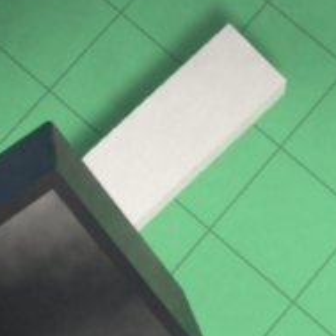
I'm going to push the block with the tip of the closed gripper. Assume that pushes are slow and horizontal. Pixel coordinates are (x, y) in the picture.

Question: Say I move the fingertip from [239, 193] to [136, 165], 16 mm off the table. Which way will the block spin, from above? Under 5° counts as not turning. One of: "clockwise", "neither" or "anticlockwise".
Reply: clockwise
